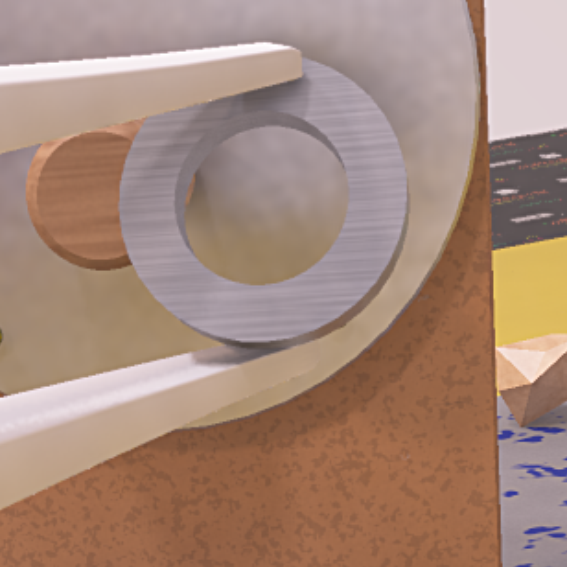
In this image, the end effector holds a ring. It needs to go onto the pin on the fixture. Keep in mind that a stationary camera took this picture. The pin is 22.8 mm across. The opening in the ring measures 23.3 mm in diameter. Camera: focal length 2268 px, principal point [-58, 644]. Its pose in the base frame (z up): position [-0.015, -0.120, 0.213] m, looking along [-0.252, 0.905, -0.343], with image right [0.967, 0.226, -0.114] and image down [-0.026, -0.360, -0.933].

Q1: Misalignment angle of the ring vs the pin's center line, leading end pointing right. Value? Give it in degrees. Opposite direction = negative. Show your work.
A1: Leading end at [268, 210]
10 mm back along its center line: [261, 198]
If it were straight, that would be at [261, 224]
The difference has a component of 1.9 px left
At about 7.51 px/mm, that's 1.9 / 7.51 = 0.3 mm
Its tail end leans asin(0.3 / 10) = 2° that way, so its leading end points right
Answer: 2
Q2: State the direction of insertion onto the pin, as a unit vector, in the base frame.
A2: [0.00, 1.00, 0.00]
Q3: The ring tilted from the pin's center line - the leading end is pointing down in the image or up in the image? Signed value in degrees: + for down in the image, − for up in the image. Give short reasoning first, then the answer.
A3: Leading end at [268, 210]
10 mm back along its center line: [261, 198]
If it were straight, that would be at [261, 224]
The difference has a component of 25.7 px up in the image
At about 7.48 px/mm, that's 25.7 / 7.48 = 3.4 mm
Its tail end leans asin(3.4 / 10) = 20° that way, so its leading end points down in the image
Answer: 20
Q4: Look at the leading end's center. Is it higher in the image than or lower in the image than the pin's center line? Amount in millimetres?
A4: 1.7 mm higher
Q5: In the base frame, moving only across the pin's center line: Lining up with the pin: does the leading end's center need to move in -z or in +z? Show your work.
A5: Move right ≈ -25.9 mm, along [0.99, 0.00, -0.12]
Move down in the image ≈ 1.7 mm, along [-0.12, 0.00, -0.99]
z: -25.9 × -0.12 + 1.7 × -0.99 = 1.4 mm
Answer: +z
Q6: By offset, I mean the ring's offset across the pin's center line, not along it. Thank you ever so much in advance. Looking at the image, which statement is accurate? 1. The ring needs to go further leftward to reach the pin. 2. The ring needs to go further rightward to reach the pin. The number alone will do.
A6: 1
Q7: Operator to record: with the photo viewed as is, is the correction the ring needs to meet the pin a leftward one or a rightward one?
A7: Leftward
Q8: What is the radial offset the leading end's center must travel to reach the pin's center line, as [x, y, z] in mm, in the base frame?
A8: [-25.9, 0.0, 1.3]
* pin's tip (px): [99, 196]
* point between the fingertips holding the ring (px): [300, 206]
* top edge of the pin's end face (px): [101, 131]
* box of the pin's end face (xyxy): [36, 131, 162, 259]
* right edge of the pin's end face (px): [162, 199]
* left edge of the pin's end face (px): [36, 193]
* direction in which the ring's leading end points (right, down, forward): [0.24, -0.02, 0.97]
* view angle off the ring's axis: 11 degrees
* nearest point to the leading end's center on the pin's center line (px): [82, 214]
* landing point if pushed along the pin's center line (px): [277, 192]
